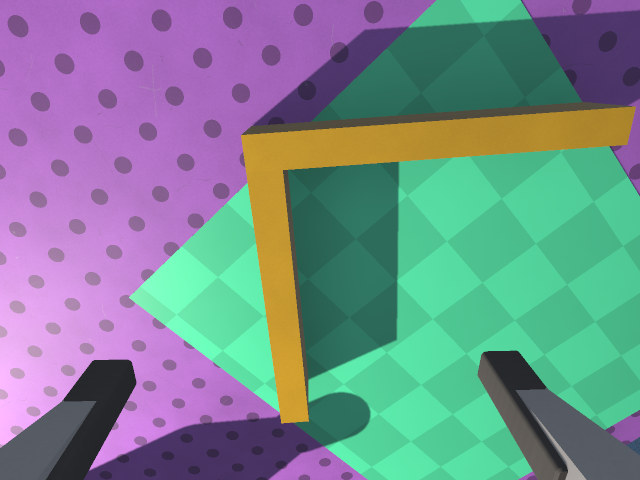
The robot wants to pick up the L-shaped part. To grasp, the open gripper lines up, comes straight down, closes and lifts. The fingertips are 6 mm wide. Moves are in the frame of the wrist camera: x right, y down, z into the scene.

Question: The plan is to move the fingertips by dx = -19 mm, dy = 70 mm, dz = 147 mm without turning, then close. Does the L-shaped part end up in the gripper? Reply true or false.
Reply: false

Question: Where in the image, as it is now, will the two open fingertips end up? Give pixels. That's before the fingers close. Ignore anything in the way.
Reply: (216, 403) and (354, 400)

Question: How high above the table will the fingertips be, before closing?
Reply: 12 mm

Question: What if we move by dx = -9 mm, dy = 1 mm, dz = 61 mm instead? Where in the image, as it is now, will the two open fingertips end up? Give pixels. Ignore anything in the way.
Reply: (183, 324) and (395, 320)

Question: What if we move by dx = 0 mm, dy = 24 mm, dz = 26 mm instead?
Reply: (174, 418) and (445, 410)
